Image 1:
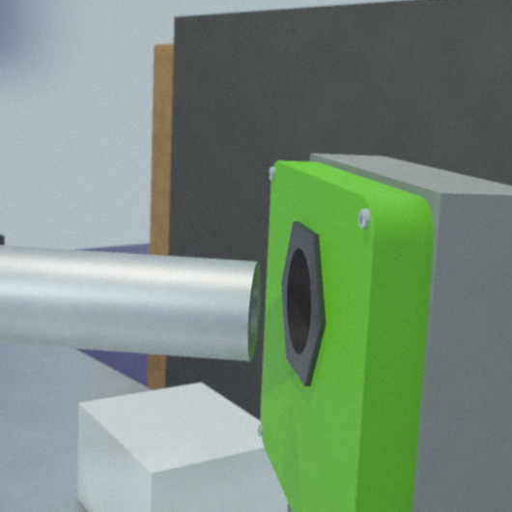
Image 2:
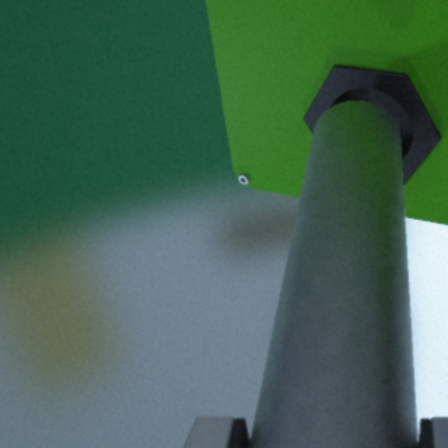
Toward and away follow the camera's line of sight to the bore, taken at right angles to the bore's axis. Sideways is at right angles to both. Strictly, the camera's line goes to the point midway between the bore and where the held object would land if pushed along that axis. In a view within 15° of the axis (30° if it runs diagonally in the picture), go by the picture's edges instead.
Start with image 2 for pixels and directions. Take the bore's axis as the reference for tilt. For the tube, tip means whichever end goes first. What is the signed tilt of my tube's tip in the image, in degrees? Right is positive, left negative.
-15°
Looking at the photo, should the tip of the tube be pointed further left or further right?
It should be pointed further right.
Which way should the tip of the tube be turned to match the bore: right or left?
Right
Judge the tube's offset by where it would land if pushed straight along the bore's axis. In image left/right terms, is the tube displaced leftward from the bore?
Yes
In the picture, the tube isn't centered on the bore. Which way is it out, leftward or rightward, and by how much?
Leftward, 1.7 mm
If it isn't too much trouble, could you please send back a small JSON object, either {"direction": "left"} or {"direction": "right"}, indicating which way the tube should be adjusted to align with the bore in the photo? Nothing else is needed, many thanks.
{"direction": "right"}
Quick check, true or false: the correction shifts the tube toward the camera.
False
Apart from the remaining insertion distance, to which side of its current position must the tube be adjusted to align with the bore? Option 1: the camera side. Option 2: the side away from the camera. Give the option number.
2
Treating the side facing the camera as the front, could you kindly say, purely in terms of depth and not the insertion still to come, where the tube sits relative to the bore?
In front of it
